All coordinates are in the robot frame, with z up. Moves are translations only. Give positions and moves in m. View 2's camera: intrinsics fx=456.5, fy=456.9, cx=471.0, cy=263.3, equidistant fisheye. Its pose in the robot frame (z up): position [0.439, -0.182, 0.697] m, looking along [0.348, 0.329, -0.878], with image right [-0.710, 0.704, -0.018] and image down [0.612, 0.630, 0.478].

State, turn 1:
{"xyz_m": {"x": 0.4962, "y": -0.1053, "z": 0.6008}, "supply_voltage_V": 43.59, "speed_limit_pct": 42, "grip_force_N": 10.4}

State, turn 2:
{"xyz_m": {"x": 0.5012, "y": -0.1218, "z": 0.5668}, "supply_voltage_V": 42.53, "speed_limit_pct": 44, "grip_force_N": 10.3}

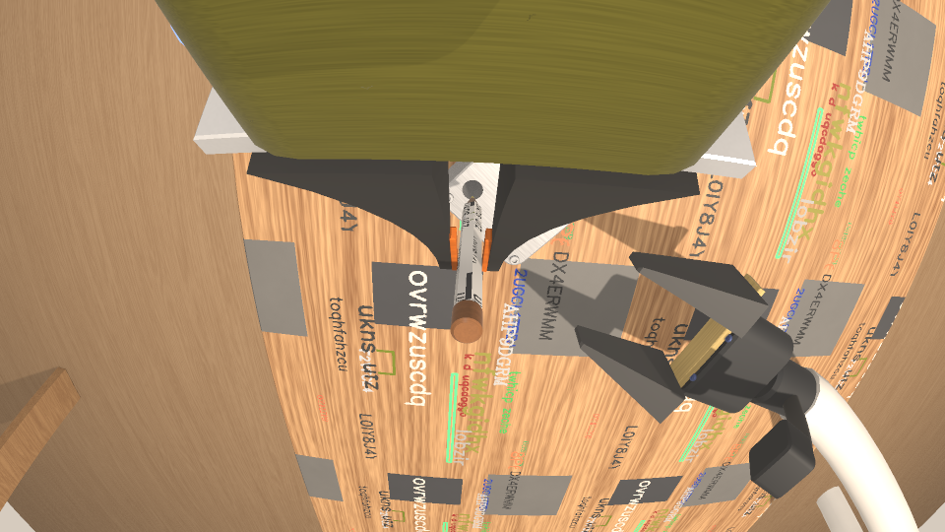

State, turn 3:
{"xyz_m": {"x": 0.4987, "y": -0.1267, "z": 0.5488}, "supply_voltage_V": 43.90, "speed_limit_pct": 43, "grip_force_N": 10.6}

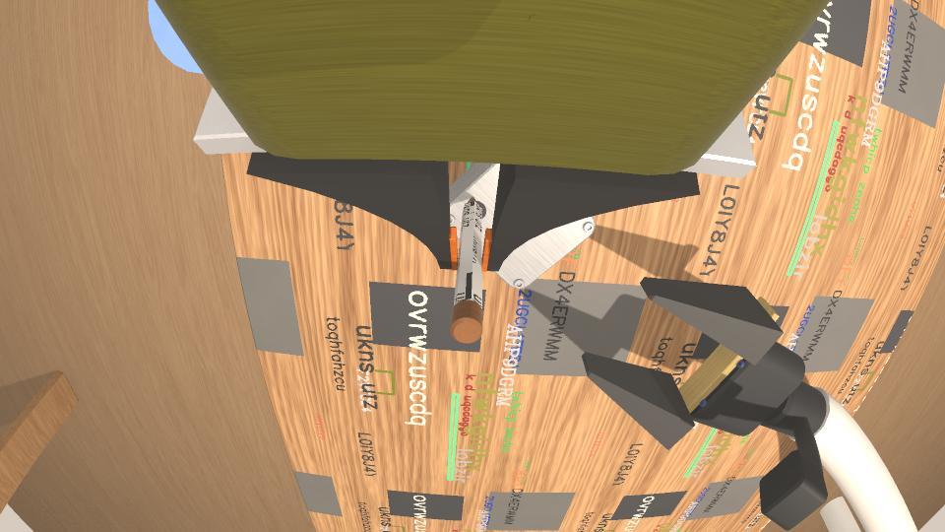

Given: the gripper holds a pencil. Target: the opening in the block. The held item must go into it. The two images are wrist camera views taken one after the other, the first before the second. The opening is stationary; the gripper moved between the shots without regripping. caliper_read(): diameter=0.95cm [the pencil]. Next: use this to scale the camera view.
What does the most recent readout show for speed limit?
43%
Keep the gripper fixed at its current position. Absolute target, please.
{"x": 0.4987, "y": -0.1267, "z": 0.5488}
